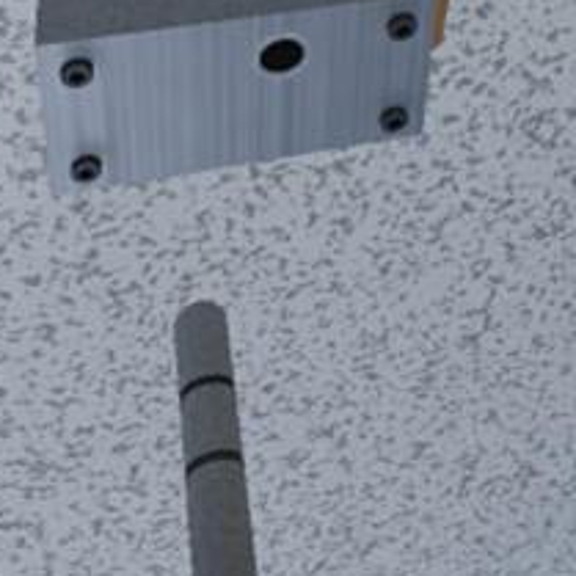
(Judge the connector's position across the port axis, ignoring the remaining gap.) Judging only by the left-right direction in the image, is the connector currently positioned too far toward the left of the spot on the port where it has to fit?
Yes

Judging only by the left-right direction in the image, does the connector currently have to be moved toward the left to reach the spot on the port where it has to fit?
No

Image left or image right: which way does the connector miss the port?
Image left
